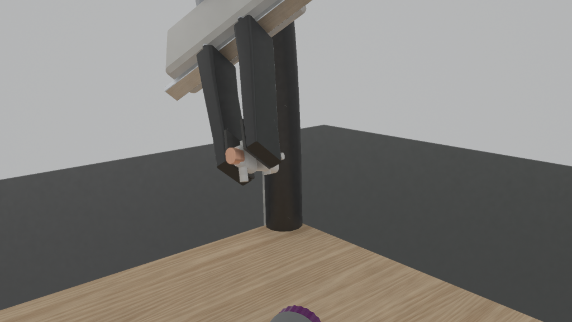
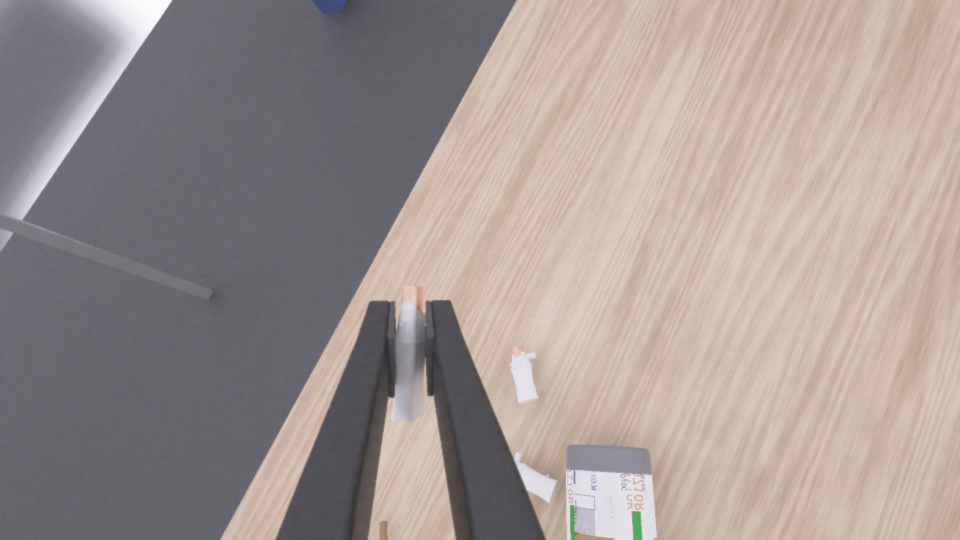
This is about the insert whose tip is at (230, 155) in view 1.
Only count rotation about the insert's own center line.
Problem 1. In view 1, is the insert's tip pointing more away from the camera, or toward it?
toward

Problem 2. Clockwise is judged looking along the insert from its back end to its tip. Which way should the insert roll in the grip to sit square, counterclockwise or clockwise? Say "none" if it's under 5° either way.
clockwise

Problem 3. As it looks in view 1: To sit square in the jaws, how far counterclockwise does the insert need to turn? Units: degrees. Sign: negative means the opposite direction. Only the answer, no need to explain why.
20
